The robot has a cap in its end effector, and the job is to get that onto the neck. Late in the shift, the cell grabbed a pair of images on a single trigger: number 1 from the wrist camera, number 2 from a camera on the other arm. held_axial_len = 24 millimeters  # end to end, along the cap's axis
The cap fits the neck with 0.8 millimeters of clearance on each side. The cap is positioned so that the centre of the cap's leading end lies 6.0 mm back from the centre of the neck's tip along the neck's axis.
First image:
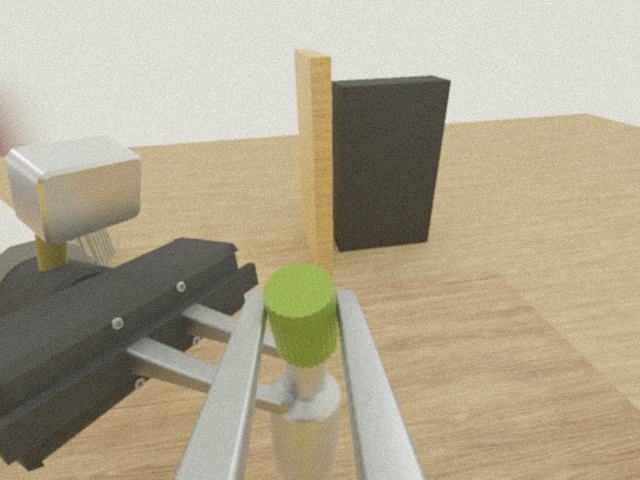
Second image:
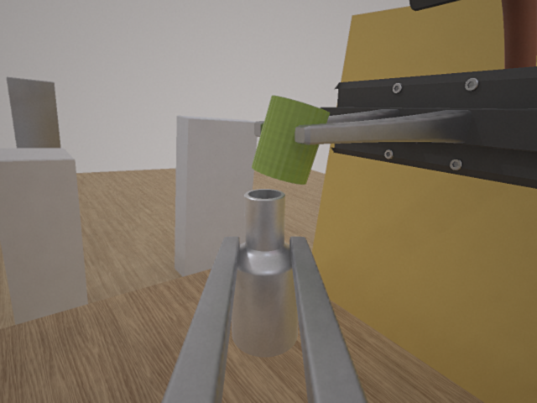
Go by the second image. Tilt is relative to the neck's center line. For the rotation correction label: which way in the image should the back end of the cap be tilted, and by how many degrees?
Left, 16°

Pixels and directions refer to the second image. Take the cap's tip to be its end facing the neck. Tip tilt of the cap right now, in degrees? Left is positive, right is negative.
+16°

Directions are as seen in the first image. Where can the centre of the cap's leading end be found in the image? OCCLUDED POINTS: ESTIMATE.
(306, 339)

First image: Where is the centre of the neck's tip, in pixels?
(306, 341)

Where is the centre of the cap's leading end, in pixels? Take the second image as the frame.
(278, 175)

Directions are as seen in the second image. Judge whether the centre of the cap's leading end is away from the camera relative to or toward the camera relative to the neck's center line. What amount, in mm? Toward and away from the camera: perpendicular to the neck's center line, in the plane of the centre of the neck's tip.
3 mm away

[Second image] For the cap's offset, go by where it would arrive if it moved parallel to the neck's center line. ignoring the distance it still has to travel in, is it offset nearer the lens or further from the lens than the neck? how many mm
further from the lens, 3 mm

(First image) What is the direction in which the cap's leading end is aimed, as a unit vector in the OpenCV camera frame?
[0.08, 0.75, 0.66]

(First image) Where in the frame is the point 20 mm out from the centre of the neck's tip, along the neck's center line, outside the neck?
(306, 292)

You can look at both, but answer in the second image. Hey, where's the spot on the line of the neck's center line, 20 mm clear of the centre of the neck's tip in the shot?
(264, 134)

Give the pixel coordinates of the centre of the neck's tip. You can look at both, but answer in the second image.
(264, 193)

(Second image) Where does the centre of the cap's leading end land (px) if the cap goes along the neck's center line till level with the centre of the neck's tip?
(278, 191)

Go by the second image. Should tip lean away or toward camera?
away

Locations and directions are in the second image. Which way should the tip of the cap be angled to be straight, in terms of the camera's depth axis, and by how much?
Away from the camera, 3°

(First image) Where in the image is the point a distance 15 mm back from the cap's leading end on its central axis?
(302, 309)

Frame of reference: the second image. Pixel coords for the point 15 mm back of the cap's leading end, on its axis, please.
(291, 132)

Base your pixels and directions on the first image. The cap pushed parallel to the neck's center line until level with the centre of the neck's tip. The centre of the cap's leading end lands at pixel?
(306, 353)

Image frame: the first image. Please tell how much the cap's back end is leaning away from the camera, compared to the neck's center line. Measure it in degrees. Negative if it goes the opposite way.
-15

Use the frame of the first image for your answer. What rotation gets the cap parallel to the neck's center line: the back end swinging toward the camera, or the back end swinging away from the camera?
away
